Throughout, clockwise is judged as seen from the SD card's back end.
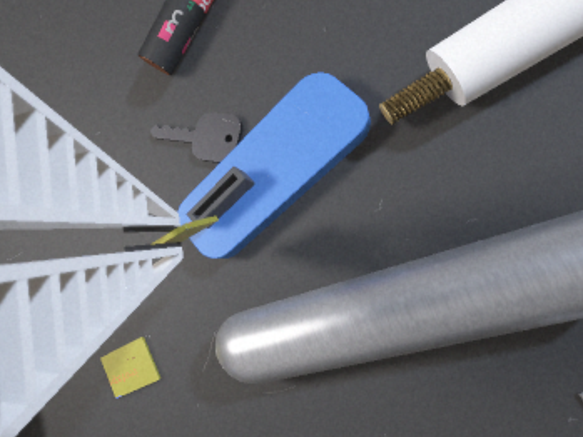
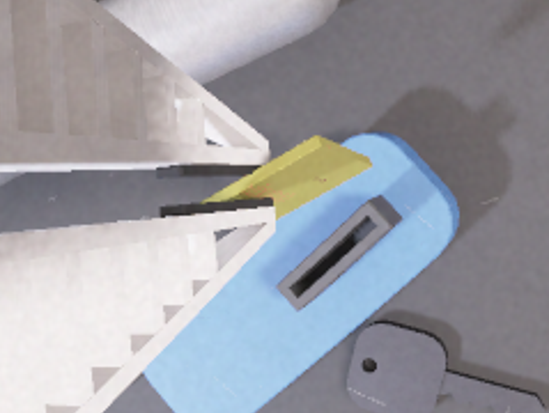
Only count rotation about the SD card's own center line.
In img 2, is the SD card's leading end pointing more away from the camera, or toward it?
Away
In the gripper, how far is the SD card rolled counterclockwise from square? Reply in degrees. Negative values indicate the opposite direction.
23
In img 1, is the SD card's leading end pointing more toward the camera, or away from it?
Away
